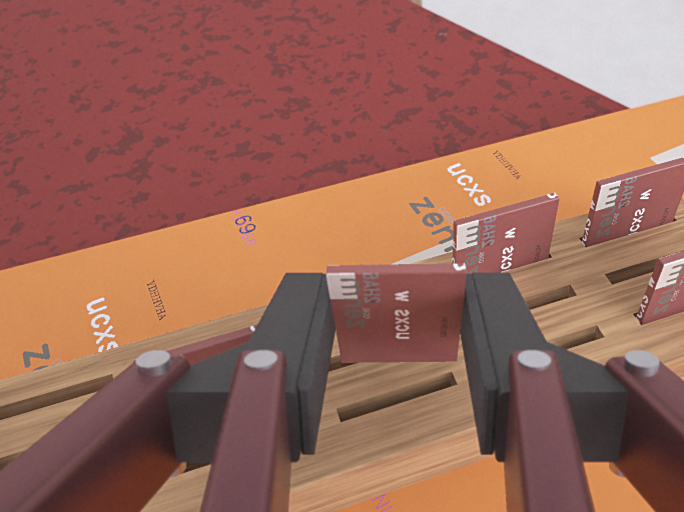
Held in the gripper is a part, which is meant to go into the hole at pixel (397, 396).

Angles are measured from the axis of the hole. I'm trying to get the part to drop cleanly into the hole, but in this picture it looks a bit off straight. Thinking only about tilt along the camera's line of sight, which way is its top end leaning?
Toward the camera

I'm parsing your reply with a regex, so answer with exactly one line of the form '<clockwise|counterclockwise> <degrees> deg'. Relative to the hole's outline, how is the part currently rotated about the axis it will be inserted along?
clockwise 18.7 deg

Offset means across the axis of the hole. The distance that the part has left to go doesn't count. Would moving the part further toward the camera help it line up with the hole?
Yes

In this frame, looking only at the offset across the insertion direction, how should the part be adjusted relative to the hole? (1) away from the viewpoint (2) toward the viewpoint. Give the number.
2

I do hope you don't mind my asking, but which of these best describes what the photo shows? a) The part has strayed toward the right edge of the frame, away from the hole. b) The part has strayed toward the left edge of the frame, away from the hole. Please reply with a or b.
a
